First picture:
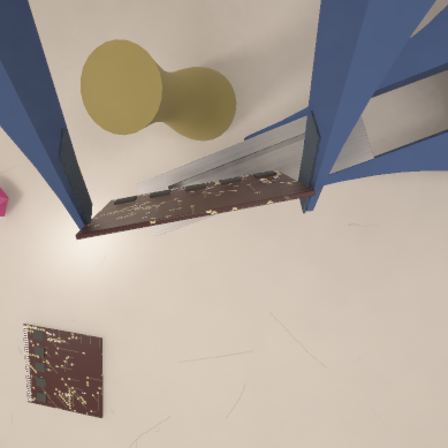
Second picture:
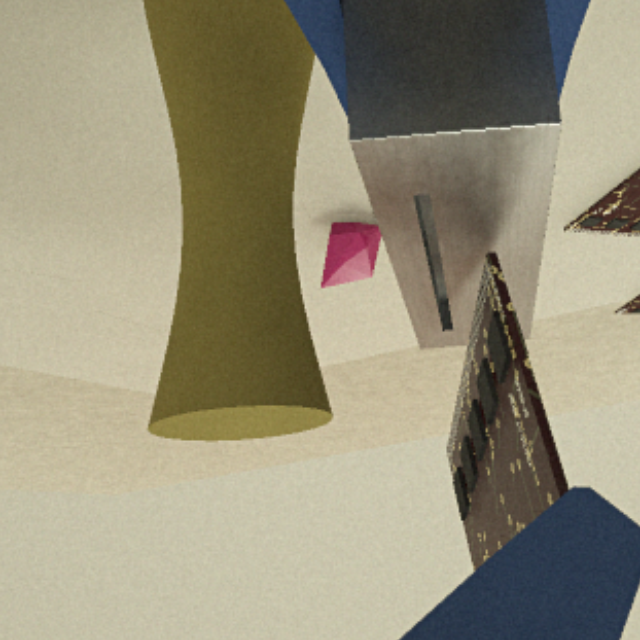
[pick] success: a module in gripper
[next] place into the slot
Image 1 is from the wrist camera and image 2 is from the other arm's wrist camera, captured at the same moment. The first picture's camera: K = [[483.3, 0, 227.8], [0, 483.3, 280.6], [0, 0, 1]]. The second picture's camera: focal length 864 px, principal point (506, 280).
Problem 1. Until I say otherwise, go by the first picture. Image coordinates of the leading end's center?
(194, 186)
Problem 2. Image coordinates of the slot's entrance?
(239, 161)
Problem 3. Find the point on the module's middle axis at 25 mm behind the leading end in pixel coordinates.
(194, 194)
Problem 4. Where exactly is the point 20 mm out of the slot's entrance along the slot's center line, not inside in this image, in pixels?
(228, 162)
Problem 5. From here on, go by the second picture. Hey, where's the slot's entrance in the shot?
(437, 277)
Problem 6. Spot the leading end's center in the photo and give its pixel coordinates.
(467, 366)
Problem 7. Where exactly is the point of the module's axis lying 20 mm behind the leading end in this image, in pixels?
(491, 459)
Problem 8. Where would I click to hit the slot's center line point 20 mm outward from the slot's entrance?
(446, 388)
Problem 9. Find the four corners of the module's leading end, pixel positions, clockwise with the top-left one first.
(485, 257), (494, 256), (453, 445), (446, 446)
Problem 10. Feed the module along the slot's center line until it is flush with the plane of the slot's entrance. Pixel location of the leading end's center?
(461, 307)
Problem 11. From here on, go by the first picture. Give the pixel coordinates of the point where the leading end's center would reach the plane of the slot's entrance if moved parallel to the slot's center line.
(202, 184)
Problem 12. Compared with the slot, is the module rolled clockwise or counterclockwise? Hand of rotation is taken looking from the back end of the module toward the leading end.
clockwise
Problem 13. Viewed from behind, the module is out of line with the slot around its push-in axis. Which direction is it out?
Clockwise
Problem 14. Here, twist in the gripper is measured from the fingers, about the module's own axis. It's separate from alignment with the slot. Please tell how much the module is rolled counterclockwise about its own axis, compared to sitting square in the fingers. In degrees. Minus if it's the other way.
6
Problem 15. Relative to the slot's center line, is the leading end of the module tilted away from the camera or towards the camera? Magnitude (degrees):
18° away
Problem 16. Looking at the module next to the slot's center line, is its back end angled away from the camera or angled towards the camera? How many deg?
18° towards
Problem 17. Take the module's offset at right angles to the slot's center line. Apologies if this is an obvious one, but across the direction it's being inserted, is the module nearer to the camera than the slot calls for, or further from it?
further
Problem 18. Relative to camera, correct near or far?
Near
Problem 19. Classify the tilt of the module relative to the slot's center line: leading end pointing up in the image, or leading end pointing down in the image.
up
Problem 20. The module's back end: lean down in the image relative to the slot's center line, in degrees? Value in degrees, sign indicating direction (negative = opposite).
6
